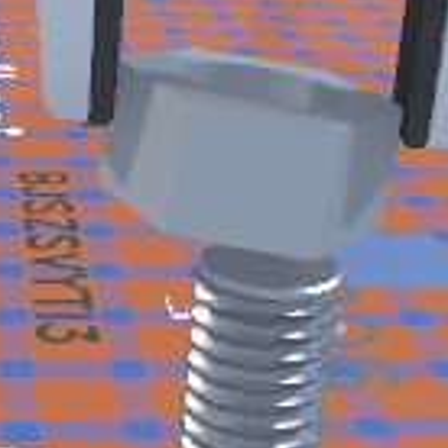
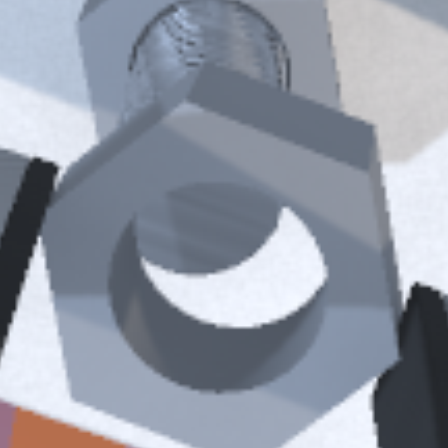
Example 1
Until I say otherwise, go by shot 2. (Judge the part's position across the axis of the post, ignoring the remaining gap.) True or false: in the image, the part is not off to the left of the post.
True
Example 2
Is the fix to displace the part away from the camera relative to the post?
No
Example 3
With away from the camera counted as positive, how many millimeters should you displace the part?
-1 mm
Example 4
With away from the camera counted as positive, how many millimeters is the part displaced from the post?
1 mm
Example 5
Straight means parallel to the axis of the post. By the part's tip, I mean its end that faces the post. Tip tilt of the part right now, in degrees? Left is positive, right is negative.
-5°
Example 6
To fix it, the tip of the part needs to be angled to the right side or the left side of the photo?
It needs to be angled to the left side.
